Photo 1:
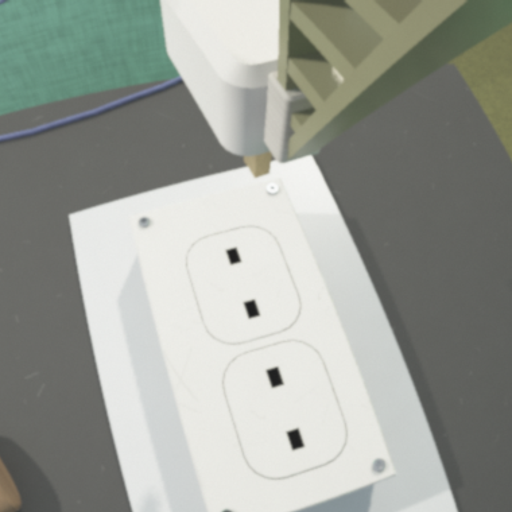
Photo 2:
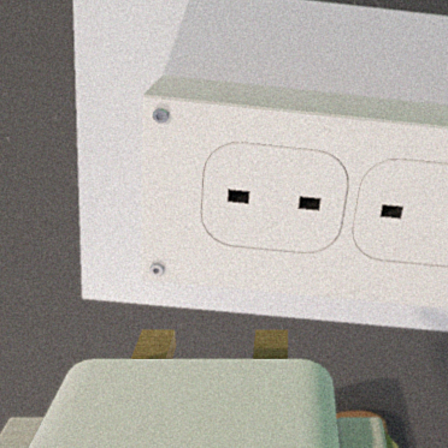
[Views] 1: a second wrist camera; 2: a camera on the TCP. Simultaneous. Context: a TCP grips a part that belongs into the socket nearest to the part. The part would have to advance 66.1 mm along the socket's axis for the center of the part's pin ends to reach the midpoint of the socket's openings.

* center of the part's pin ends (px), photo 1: [238, 136]
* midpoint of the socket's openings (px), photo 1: [242, 281]
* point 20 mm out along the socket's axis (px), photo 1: [243, 255]
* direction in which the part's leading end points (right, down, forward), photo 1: [0.02, 0.35, 0.94]
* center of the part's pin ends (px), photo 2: [215, 336]
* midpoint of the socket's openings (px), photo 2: [274, 200]
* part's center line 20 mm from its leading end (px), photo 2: [200, 416]
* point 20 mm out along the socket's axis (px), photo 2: [272, 231]
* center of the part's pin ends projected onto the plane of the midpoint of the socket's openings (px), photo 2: [243, 195]
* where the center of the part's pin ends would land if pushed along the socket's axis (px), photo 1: [236, 258]
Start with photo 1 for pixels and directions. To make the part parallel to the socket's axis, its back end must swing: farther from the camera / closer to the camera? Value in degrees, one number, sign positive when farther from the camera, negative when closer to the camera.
0
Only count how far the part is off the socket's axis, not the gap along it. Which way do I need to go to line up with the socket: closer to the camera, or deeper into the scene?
Closer to the camera.
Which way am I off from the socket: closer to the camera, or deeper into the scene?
Deeper into the scene.
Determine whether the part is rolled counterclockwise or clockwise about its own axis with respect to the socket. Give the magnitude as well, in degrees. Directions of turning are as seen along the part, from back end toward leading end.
counterclockwise, 6°
